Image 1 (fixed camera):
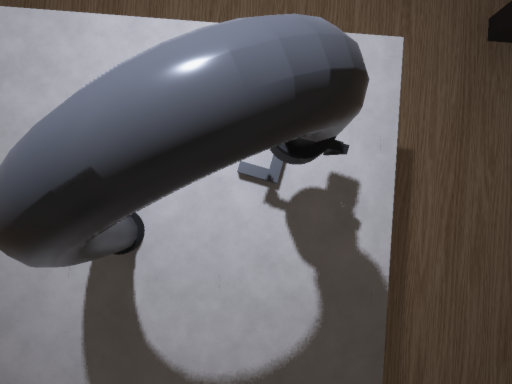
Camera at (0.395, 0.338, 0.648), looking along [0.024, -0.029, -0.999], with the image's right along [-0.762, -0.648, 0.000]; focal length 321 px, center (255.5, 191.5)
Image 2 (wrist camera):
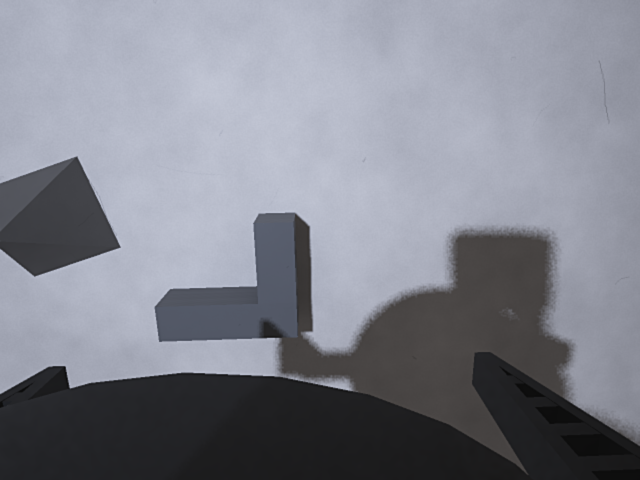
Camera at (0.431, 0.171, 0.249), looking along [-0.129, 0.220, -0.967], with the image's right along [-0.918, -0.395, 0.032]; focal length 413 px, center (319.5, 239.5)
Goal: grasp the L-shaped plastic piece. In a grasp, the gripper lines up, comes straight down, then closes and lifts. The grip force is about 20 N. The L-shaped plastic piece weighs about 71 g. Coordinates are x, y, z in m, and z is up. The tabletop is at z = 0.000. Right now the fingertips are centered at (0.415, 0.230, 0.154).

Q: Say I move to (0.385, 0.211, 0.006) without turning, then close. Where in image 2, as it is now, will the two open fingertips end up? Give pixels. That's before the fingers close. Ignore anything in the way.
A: (263, 227) and (435, 223)

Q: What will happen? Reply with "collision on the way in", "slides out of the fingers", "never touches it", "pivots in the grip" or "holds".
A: collision on the way in
